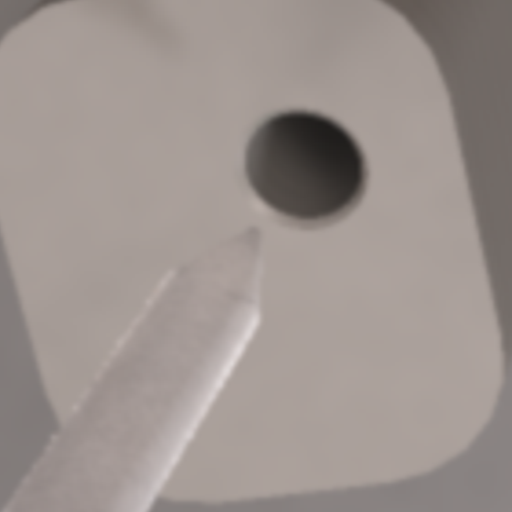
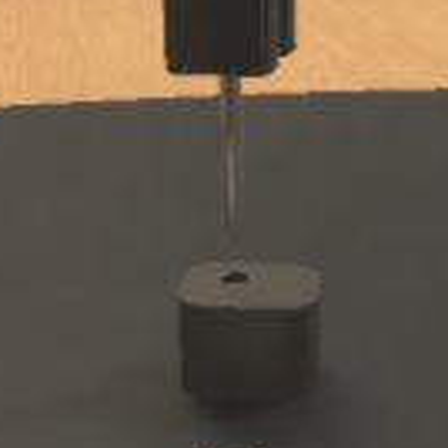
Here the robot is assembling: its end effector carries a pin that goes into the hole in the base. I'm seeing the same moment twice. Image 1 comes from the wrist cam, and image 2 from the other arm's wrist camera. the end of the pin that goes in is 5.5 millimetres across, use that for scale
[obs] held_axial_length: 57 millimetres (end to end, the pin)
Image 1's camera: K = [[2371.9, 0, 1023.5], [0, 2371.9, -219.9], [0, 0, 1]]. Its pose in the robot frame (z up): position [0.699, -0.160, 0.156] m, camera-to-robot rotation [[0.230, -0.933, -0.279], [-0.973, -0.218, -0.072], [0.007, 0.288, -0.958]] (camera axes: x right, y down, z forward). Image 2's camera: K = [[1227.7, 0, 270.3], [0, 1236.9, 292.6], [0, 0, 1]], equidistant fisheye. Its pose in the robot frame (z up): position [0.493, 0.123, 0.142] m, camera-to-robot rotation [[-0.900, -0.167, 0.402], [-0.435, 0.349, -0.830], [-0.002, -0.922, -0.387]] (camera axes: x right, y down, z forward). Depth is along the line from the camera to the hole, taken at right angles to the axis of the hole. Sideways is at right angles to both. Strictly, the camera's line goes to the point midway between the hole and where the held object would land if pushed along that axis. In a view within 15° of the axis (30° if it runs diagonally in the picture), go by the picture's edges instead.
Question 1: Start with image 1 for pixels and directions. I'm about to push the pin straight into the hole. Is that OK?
Yes. It's lined up and straight, so slide it straight in.
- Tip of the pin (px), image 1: (254, 233)
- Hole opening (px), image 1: (301, 169)
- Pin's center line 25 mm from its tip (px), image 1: (93, 485)
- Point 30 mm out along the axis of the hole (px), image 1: (125, 443)
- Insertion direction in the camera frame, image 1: [-0.01, -0.29, 0.96]
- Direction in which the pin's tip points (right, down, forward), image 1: [-0.01, -0.29, 0.96]
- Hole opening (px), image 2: (233, 276)
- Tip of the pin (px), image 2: (231, 243)
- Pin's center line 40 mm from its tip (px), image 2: (230, 86)
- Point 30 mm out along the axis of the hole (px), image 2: (232, 162)
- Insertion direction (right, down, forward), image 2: [0.00, 0.92, 0.39]
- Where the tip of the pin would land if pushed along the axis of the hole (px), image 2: (232, 276)
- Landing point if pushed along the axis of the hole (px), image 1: (299, 163)
